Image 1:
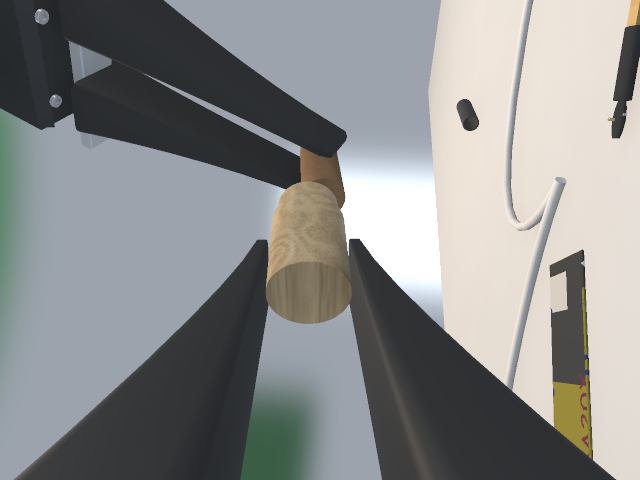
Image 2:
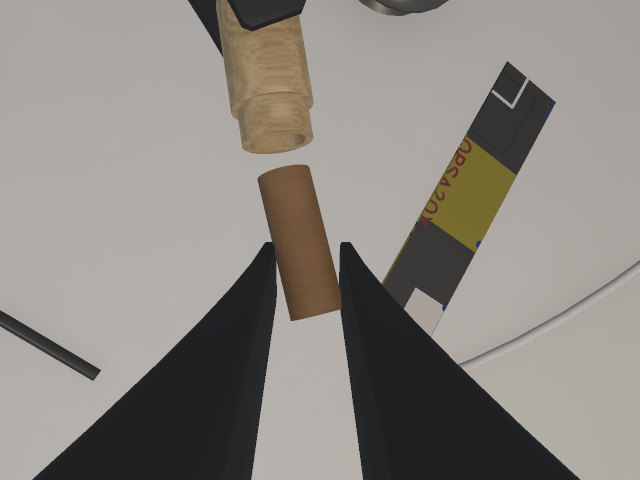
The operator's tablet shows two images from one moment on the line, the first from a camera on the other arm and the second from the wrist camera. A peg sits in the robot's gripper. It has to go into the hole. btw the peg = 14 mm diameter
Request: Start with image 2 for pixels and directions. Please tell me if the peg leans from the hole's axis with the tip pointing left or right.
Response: Left
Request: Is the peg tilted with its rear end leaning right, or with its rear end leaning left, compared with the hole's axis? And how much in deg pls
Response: 5° right
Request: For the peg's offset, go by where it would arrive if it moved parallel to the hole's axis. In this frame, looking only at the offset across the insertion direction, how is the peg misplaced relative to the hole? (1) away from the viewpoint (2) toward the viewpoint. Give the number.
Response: 1
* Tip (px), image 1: [323, 198]
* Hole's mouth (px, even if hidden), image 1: [308, 207]
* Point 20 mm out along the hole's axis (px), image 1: [307, 174]
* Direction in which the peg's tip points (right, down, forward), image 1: [0.04, 0.54, -0.84]
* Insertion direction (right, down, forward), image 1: [0.02, 0.60, -0.80]
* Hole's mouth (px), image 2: [278, 142]
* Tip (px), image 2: [283, 173]
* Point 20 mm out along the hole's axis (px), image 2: [290, 219]
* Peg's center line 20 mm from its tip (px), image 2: [301, 247]
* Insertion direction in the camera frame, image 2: [-0.16, -0.98, 0.12]
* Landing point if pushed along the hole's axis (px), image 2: [279, 148]
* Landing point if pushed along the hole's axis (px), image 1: [324, 210]
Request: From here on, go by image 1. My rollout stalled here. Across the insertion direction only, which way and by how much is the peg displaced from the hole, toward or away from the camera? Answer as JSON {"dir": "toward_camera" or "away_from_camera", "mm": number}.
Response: {"dir": "away_from_camera", "mm": 1}
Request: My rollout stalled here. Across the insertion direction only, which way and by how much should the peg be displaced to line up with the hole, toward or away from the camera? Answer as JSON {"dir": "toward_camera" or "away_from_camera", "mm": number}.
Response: {"dir": "toward_camera", "mm": 1}
